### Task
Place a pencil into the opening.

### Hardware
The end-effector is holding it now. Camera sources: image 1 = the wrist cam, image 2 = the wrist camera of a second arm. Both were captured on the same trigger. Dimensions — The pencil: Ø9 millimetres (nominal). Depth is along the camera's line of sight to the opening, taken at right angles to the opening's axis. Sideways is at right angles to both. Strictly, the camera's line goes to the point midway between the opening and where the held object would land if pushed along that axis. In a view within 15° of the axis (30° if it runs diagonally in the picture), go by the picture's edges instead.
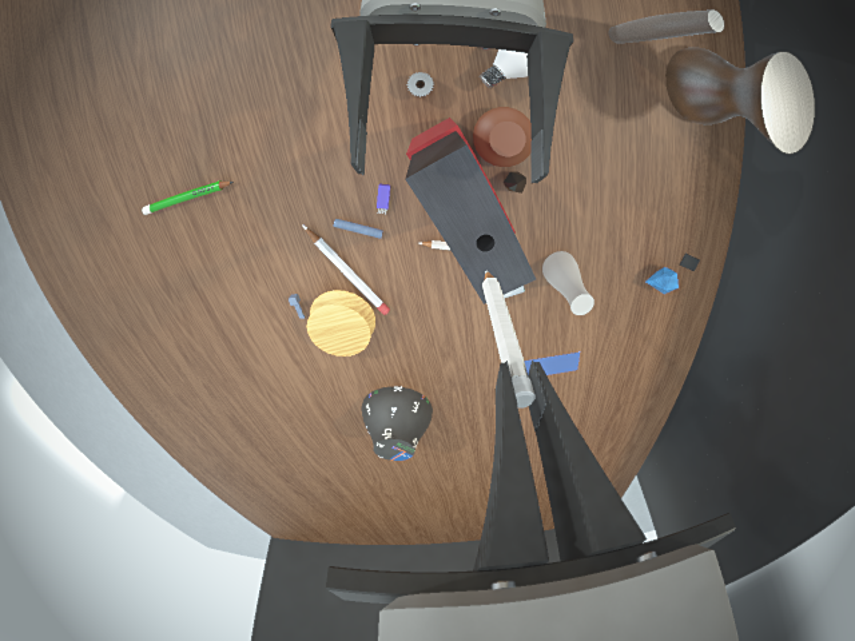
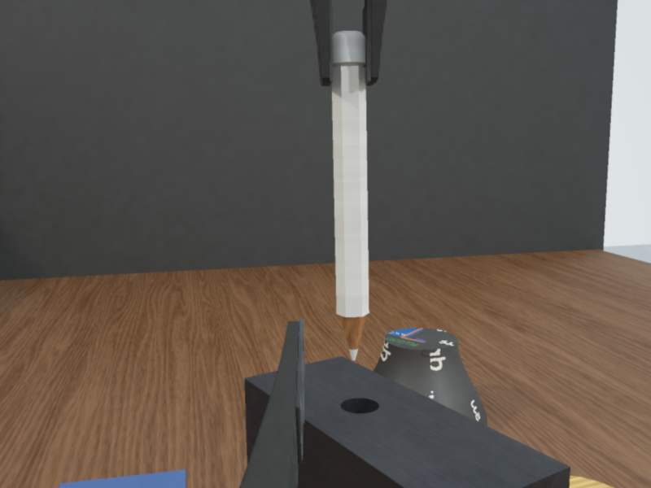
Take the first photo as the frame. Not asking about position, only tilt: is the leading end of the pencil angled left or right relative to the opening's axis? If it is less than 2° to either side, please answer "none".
none
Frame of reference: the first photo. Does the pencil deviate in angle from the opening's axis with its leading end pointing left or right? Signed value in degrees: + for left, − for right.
0
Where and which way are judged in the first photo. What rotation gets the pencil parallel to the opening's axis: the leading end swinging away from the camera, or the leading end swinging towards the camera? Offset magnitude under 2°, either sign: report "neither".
neither
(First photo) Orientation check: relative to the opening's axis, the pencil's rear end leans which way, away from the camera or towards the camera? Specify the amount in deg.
1° away
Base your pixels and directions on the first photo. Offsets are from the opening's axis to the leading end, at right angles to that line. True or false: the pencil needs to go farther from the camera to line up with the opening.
False
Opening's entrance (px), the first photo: (485, 243)
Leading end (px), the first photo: (486, 271)
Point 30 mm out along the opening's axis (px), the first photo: (494, 269)
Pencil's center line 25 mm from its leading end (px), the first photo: (494, 296)
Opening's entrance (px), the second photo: (359, 405)
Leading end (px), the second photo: (353, 359)
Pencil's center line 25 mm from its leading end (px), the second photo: (352, 272)
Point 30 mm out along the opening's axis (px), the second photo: (359, 294)
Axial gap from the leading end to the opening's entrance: 8.1 mm
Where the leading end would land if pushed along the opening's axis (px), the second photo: (353, 387)
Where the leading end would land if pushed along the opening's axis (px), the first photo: (484, 264)
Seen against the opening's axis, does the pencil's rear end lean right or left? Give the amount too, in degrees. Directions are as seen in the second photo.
1° left
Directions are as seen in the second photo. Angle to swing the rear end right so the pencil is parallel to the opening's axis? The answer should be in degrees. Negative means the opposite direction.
1
